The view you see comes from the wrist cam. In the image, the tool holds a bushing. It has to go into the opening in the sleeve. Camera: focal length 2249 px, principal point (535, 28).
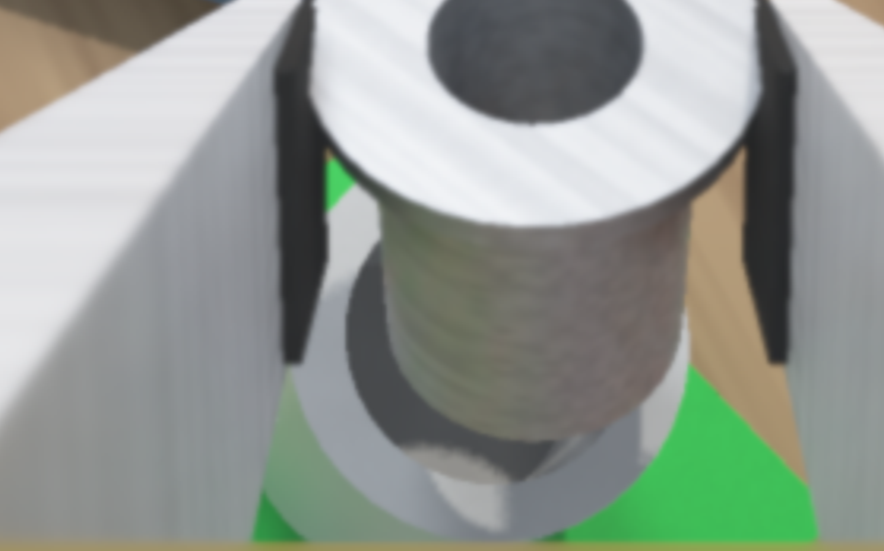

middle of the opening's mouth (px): (492, 334)
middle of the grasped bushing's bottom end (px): (535, 313)
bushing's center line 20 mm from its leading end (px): (535, 95)
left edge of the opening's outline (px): (344, 329)
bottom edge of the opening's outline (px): (491, 484)
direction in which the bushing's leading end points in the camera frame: [0.00, 0.67, 0.74]
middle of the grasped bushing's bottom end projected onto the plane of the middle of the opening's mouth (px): (512, 332)
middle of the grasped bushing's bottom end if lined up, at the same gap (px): (514, 315)

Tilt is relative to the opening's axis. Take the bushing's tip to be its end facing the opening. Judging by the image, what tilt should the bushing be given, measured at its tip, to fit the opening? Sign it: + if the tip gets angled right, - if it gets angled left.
-10.8°

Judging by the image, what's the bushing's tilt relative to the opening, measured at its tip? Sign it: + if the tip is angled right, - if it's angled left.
10.8°

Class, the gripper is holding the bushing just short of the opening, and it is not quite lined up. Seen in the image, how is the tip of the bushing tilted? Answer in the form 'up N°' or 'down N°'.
down 25.3°

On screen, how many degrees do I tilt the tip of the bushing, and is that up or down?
25.3°, up

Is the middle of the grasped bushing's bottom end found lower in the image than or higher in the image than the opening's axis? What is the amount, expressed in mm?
higher, 0.2 mm
